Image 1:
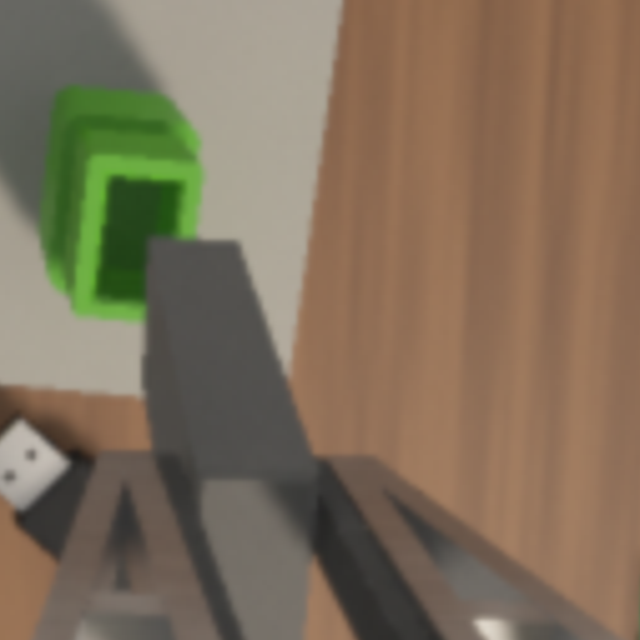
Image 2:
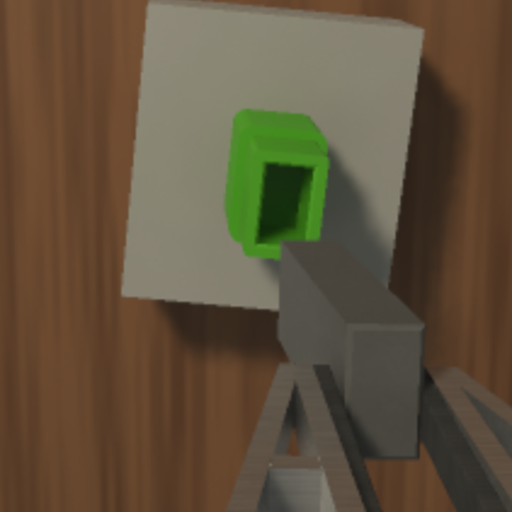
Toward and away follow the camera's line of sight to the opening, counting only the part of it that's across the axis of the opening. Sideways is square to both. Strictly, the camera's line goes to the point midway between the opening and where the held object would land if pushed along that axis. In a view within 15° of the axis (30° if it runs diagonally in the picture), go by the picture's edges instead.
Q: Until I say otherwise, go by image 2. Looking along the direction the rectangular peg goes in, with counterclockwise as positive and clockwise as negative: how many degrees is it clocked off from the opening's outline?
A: 4.3°
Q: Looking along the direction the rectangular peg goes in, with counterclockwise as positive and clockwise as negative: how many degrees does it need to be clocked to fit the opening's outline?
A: -4.3°
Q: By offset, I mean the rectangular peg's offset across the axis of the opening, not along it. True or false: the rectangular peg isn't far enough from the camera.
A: False
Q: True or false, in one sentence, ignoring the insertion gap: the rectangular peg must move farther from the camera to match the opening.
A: False, it must not move farther from the camera.
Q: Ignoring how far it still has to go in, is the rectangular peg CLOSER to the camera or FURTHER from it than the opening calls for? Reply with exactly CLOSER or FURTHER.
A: FURTHER
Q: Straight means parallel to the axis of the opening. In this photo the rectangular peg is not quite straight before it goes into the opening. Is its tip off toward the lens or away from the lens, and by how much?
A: Away from the lens, 3.4°
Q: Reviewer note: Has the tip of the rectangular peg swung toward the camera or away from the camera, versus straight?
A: The tip has swung 3.4° away from the camera.
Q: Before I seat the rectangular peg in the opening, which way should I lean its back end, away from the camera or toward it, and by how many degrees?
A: Away from the camera, by 3.4 degrees.
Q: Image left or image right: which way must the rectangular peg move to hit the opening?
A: Image right
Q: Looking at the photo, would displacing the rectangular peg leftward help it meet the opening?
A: No
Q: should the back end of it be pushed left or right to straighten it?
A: left
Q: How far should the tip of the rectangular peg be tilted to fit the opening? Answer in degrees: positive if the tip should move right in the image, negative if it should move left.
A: +4.7°
